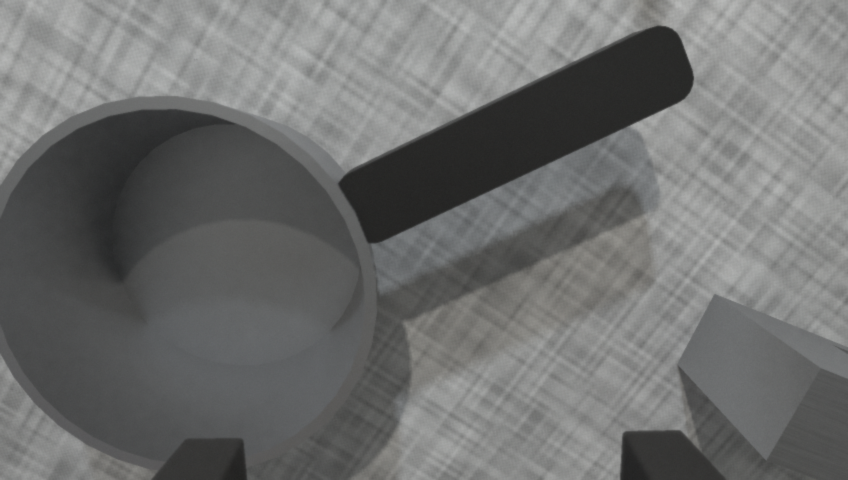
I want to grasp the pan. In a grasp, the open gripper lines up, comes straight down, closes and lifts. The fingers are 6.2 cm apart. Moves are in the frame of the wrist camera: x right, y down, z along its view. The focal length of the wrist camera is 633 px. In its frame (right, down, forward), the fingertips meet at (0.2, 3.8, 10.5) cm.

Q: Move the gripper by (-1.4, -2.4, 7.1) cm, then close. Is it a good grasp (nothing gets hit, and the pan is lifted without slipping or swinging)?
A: No

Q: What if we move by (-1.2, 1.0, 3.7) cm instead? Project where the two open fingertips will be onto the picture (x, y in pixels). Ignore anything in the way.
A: (239, 456) and (516, 452)

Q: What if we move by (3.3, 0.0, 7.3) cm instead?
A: (438, 378) and (658, 374)
